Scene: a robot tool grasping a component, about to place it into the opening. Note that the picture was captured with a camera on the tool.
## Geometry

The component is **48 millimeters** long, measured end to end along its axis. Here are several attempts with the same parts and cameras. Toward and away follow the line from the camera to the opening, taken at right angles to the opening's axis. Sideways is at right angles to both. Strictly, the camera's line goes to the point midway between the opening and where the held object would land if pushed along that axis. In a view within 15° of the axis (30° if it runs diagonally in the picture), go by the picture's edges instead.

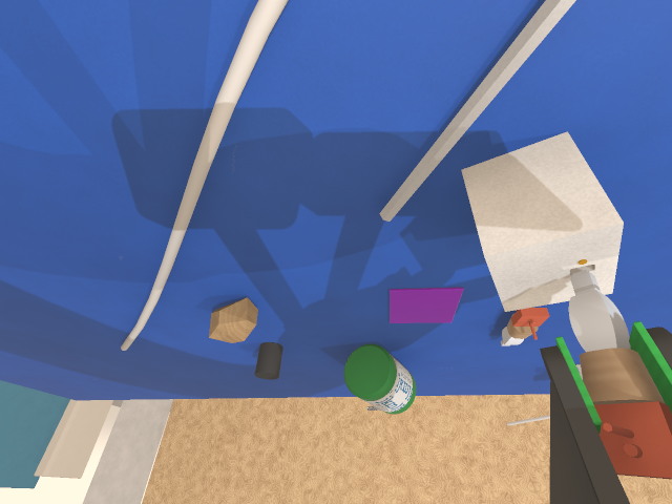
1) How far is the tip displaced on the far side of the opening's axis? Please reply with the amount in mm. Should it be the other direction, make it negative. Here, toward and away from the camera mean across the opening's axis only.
1
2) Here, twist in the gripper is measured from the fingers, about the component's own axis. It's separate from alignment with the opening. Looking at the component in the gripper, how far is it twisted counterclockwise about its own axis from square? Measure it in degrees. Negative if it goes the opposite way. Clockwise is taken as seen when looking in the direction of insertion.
26
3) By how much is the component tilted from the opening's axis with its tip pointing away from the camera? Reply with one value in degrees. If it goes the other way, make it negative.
-1
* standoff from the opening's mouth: 0 mm

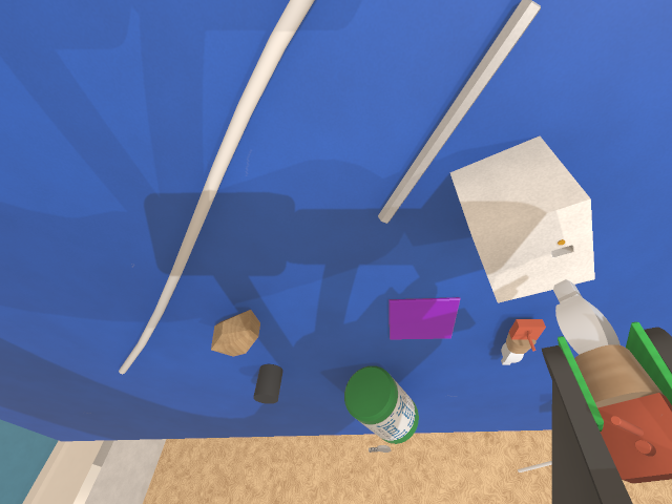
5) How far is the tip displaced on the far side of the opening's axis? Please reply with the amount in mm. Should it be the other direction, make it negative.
1
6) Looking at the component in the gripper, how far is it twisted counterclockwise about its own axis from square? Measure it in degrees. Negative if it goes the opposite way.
24
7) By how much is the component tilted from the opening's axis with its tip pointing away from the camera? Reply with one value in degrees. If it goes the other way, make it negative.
0
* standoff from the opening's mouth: 10 mm
